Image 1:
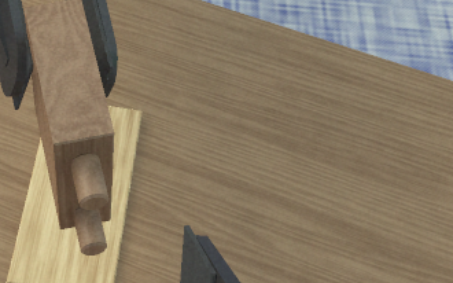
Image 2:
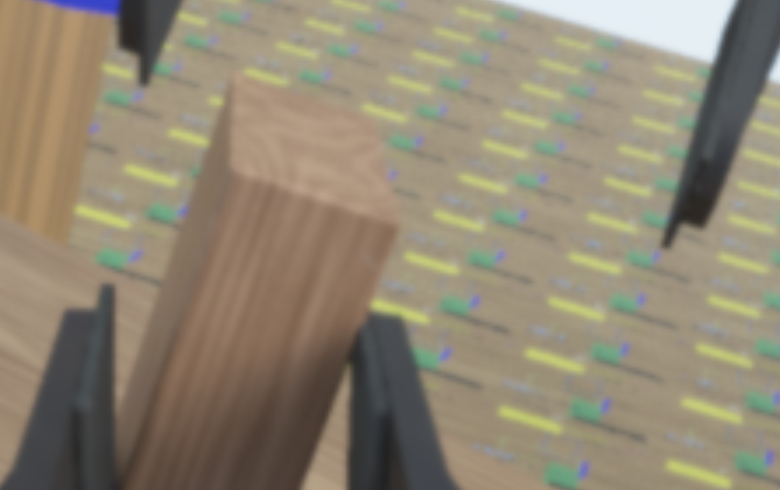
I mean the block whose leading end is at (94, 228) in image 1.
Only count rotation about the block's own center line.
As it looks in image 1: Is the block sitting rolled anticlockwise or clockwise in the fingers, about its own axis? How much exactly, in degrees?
anticlockwise, 18°
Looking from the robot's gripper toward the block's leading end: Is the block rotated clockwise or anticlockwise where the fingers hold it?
clockwise
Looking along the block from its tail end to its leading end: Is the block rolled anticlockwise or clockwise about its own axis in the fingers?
clockwise
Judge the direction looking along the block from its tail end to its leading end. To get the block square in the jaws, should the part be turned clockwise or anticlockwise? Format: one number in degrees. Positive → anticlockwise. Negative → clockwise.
+18
